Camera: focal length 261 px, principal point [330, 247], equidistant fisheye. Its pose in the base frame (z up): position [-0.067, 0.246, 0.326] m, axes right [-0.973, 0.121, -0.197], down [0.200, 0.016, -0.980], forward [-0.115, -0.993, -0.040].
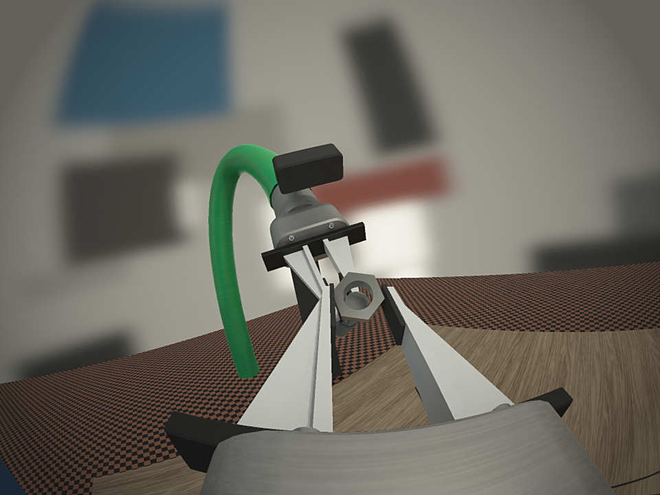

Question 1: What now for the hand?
Swing the grasped hex nut's back end 9° to the right, pivoting on its leading end. Then slide it straight on.

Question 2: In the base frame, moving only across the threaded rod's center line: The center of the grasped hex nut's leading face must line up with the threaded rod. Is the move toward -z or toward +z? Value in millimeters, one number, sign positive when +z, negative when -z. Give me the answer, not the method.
0

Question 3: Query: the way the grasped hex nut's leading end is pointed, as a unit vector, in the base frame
[-0.14, -0.88, -0.46]

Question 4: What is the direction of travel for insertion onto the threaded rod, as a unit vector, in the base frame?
[0.00, -0.90, -0.43]

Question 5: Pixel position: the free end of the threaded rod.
[357, 303]

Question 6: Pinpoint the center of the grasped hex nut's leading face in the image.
[358, 300]

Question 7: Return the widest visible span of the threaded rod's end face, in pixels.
24 px

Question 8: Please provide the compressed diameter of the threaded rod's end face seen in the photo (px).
23 px

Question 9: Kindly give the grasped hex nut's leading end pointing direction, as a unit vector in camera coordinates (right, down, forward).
[0.13, 0.41, 0.90]

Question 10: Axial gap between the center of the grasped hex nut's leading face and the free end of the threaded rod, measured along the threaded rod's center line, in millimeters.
Unclear when looking along the axis: roughly 3 to 17 mm. A side view would settle it.

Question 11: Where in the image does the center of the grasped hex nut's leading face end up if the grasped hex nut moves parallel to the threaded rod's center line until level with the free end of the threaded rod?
[357, 303]

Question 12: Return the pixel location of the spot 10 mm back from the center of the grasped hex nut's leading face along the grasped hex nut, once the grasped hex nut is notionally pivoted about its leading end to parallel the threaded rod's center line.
[361, 295]
